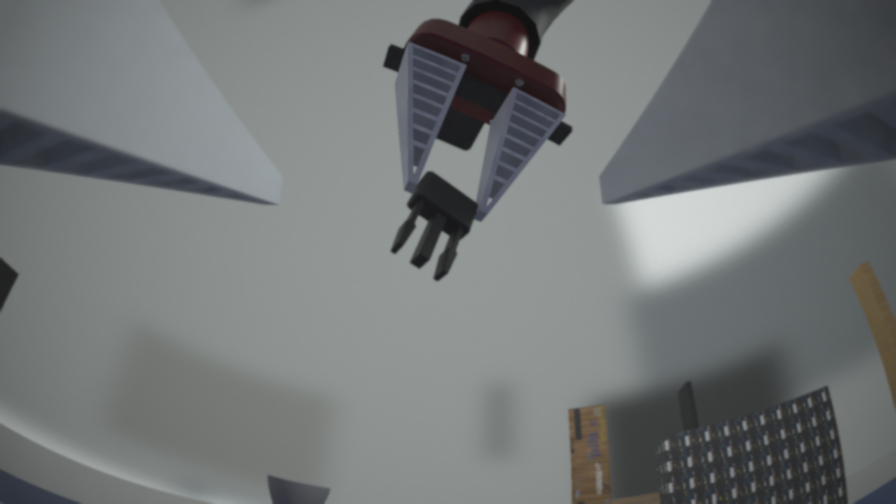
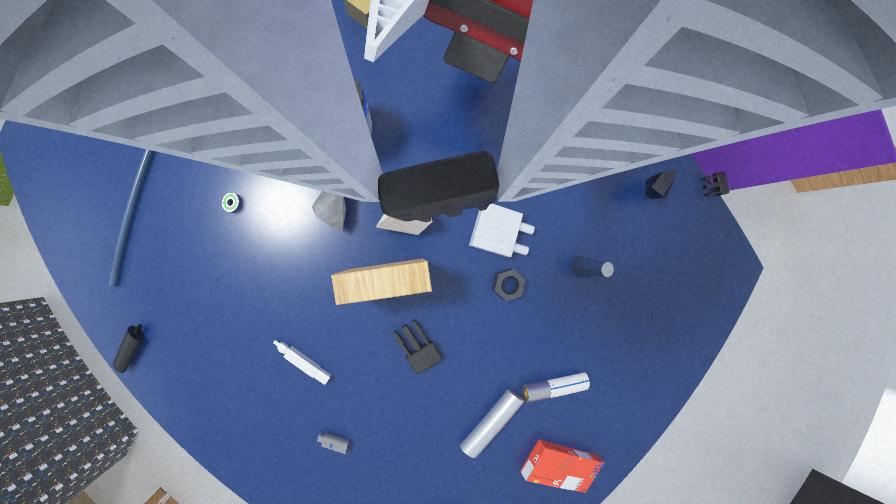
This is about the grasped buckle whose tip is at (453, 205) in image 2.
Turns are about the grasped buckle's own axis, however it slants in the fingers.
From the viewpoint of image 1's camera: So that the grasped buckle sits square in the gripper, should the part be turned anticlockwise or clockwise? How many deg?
11° anticlockwise
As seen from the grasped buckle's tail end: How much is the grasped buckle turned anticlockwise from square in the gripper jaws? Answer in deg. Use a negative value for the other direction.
11
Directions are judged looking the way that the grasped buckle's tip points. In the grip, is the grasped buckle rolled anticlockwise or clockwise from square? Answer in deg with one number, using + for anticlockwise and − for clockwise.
11
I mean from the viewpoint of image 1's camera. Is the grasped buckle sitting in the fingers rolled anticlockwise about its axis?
no
